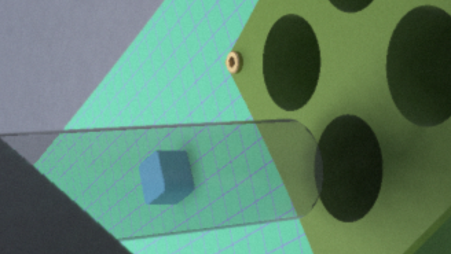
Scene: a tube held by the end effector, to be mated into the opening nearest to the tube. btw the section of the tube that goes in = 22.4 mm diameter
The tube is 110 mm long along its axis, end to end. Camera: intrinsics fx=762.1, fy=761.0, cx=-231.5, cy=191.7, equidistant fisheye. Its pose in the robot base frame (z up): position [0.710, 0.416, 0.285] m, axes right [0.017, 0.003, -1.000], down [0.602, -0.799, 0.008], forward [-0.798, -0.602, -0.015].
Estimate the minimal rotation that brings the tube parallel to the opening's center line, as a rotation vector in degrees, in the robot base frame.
[-1, -5, 0]
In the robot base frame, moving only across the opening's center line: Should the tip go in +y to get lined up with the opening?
yes
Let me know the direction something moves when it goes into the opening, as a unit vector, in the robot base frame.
[0.00, 0.00, -1.00]
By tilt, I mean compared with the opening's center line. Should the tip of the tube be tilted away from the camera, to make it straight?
No
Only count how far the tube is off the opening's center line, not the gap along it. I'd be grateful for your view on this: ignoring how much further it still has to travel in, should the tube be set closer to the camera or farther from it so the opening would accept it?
closer
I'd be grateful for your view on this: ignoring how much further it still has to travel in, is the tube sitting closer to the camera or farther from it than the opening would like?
farther
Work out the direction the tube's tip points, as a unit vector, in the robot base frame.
[-0.08, 0.02, -1.00]
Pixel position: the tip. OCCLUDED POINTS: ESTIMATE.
(292, 169)
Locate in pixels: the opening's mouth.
(347, 168)
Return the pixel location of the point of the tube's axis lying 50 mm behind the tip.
(109, 184)
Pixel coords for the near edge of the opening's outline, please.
(383, 168)
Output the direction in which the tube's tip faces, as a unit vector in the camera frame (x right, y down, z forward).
[1.00, -0.07, 0.06]
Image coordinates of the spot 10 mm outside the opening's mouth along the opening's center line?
(315, 168)
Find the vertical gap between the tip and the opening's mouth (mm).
8.8 mm
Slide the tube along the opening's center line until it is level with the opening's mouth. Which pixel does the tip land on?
(319, 169)
